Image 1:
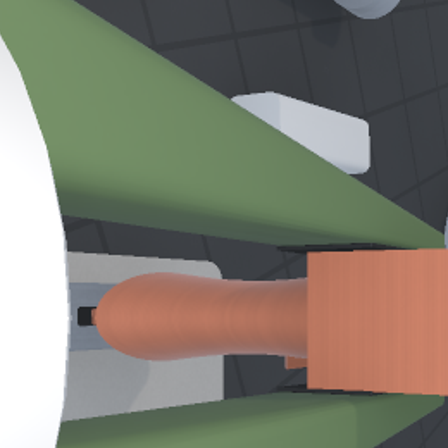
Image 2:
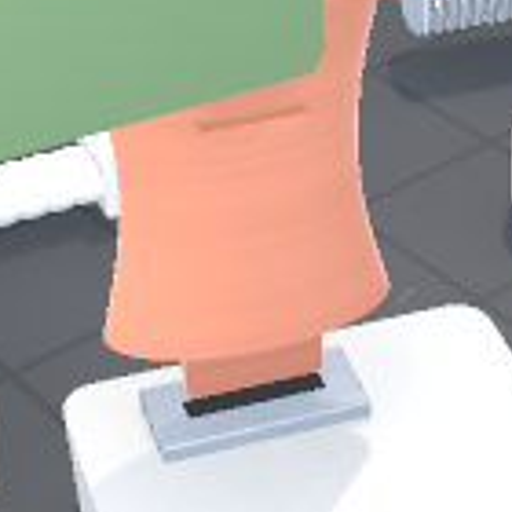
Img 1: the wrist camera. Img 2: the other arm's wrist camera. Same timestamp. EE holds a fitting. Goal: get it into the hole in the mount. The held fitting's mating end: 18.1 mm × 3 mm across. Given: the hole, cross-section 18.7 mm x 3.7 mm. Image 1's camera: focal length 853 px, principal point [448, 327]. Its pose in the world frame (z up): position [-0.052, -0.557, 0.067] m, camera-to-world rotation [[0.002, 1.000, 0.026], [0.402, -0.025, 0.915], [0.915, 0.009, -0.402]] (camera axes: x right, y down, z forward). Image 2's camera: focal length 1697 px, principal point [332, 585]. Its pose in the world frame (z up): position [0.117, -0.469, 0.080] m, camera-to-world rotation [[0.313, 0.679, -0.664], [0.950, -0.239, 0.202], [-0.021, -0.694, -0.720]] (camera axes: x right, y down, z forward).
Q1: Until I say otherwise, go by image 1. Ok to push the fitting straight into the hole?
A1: Yes. It's lined up and straight, so push it straight in.
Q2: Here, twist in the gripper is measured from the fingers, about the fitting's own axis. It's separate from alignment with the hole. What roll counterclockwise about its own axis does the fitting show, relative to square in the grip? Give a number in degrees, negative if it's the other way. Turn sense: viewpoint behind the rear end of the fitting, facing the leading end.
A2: 1
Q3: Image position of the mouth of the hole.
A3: [115, 316]
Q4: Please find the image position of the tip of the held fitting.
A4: [125, 316]
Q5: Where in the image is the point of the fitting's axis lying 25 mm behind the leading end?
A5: [228, 317]
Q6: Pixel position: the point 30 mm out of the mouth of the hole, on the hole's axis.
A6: [237, 316]
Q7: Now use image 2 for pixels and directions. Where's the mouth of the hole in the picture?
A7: [254, 394]
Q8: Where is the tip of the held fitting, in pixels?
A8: [253, 378]
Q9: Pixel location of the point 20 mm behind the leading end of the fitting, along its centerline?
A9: [244, 249]
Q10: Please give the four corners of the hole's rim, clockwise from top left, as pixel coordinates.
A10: [181, 401], [317, 371], [326, 387], [188, 419]
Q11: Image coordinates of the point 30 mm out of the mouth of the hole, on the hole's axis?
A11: [240, 197]
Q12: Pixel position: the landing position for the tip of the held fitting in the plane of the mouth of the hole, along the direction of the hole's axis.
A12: [254, 394]
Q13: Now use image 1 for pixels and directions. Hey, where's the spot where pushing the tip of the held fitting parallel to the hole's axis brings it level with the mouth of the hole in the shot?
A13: [115, 316]
